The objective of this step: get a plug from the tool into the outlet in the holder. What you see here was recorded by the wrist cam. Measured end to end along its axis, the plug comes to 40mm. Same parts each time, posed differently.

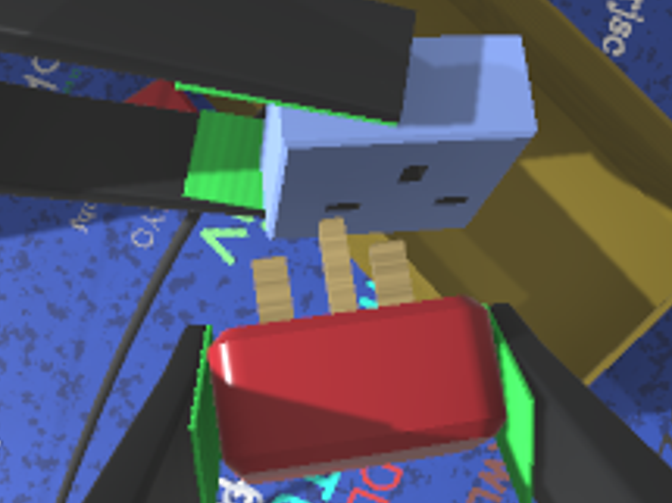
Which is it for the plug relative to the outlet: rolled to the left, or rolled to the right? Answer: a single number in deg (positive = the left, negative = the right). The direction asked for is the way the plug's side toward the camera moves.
4
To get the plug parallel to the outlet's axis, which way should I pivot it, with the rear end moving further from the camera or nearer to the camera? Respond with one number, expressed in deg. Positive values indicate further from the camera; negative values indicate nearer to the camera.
0
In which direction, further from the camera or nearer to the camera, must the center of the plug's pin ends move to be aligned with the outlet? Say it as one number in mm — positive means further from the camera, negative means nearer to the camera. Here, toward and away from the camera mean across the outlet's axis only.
12.2
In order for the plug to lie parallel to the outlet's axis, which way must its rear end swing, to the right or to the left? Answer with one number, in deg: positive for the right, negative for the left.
-3
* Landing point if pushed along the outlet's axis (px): (322, 175)
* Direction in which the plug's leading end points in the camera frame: [-0.16, -0.96, 0.22]

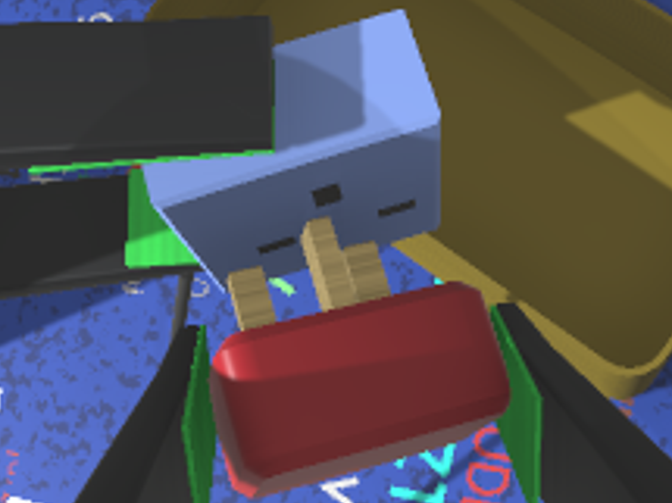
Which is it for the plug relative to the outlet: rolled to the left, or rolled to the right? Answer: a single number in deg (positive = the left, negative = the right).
-15
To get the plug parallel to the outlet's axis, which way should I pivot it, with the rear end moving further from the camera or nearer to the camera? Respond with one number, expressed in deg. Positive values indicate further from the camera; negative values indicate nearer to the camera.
0
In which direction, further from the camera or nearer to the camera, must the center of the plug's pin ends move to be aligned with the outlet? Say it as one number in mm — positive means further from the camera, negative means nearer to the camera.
-12.0
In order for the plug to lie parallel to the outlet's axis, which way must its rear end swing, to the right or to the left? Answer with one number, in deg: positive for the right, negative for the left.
0
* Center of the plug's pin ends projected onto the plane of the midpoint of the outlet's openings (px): (307, 240)
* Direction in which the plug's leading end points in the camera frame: [-0.29, -0.93, 0.24]

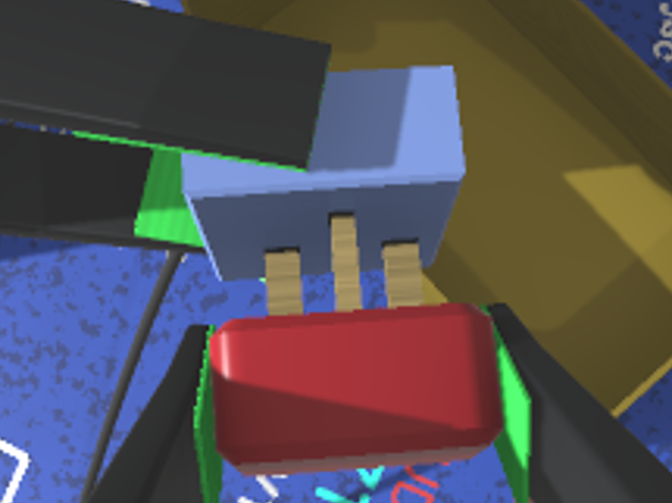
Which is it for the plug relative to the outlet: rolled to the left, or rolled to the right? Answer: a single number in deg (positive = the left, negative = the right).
0
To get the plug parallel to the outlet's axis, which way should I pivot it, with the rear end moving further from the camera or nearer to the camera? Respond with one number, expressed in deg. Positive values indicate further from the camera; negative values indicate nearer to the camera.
0
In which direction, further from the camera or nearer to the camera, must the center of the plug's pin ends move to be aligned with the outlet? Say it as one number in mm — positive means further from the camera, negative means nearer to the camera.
0.0
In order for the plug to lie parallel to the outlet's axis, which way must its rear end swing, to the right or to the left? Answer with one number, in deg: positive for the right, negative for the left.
0
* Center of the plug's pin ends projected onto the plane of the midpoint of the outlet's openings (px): (341, 231)
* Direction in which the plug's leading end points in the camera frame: [-0.09, -0.97, 0.23]

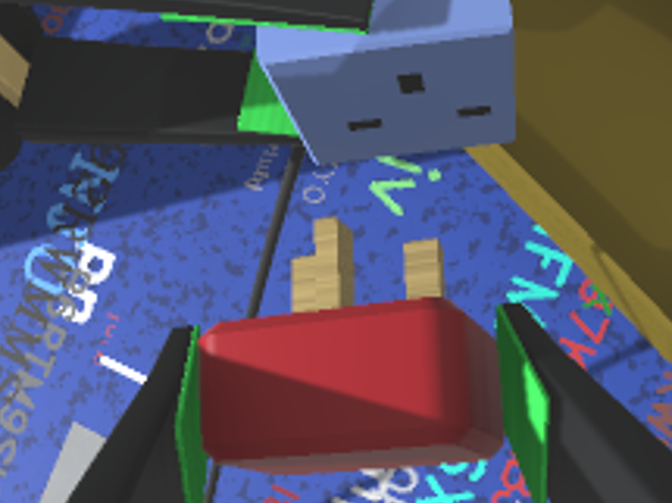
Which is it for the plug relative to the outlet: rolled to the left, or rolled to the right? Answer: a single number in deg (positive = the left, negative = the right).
11
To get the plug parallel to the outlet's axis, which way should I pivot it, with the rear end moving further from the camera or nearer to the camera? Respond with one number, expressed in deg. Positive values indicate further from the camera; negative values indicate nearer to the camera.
2
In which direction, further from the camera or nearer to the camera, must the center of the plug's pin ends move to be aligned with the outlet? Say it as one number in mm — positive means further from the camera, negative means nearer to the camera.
6.1
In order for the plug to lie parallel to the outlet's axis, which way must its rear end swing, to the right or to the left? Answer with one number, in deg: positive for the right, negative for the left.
2
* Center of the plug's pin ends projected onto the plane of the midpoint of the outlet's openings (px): (337, 93)
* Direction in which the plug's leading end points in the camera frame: [-0.05, -0.96, 0.26]

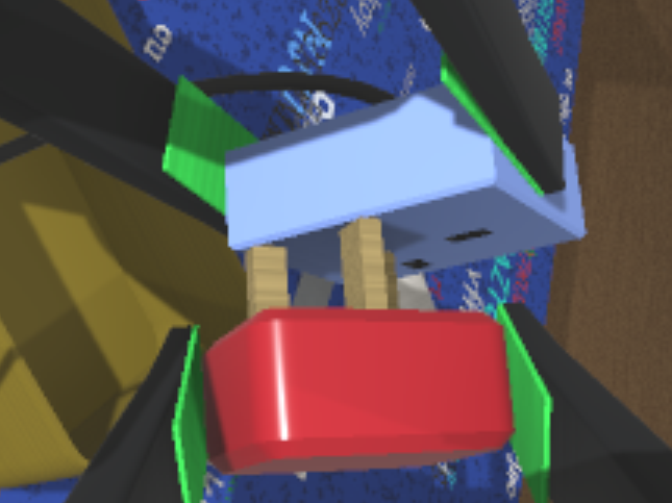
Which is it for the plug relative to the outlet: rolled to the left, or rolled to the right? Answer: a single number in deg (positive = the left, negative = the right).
34
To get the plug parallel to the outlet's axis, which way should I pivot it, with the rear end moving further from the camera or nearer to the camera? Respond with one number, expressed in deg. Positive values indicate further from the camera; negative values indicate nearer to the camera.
0
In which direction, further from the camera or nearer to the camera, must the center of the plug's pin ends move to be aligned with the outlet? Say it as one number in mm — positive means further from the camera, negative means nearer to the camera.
15.4
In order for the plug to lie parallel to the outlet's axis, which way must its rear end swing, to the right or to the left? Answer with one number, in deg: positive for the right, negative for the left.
0
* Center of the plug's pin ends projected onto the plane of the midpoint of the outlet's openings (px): (341, 228)
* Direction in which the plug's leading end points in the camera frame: [-0.09, -0.97, 0.23]

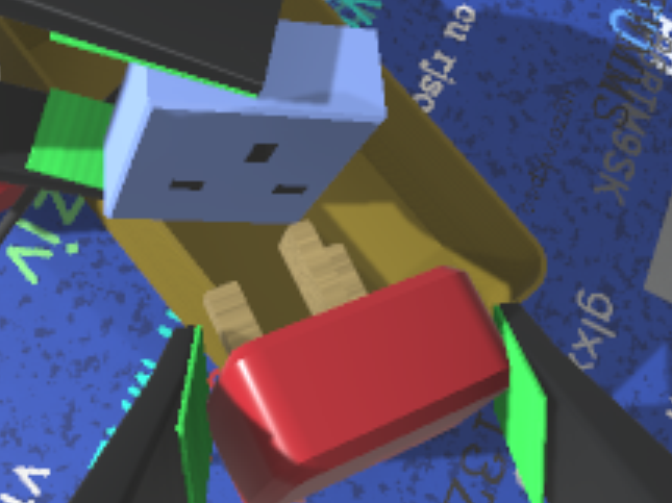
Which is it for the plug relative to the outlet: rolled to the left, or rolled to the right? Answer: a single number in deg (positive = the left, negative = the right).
3
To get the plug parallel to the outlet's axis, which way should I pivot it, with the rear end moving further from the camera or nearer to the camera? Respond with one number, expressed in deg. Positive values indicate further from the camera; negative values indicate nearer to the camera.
-1
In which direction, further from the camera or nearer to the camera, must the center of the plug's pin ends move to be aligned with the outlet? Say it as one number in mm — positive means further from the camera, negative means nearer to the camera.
15.5
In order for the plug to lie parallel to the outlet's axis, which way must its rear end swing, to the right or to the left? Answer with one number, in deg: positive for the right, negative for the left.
-21
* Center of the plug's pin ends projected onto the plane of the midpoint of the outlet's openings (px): (274, 133)
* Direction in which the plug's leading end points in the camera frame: [-0.45, -0.87, 0.20]

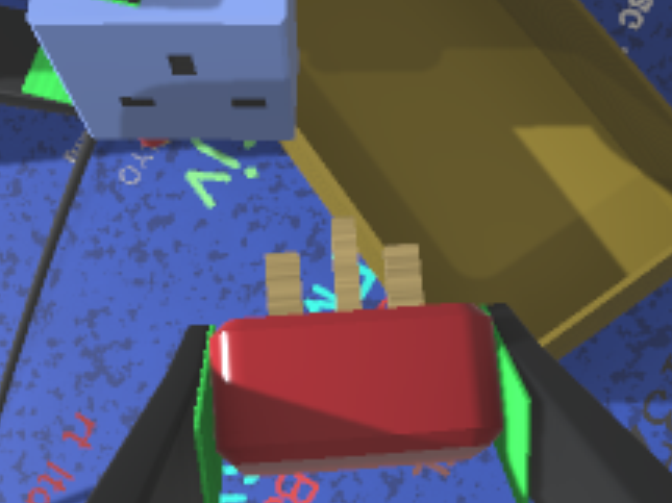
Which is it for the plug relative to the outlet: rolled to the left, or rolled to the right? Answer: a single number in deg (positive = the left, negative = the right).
0
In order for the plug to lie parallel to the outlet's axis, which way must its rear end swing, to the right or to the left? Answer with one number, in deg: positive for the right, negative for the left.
-5
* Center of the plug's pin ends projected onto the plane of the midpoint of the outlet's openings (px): (345, 84)
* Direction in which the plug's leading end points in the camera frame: [-0.09, -0.97, 0.23]

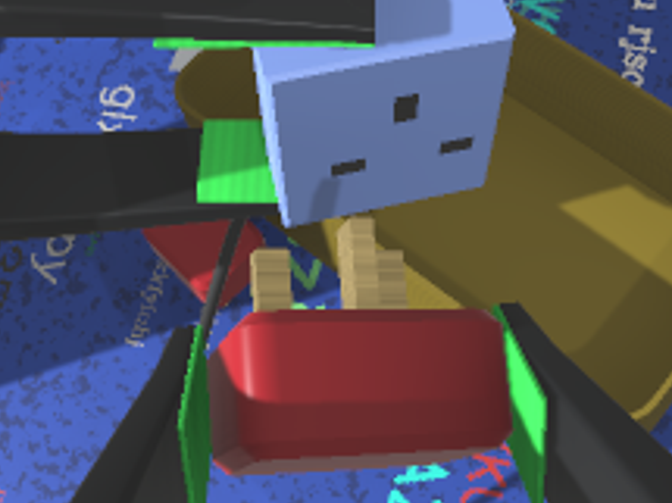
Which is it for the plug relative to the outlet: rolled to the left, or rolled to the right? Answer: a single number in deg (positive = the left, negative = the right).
-16
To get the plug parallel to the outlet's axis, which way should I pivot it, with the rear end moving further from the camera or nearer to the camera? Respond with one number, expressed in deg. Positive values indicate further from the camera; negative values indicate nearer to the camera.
-9
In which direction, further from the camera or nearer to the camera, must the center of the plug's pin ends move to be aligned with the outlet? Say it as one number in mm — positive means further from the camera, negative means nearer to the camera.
4.7
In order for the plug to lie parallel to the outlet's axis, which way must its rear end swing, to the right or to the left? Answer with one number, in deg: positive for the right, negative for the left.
10
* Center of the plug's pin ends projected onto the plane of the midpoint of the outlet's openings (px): (317, 141)
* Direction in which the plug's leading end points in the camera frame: [-0.09, -0.97, 0.23]
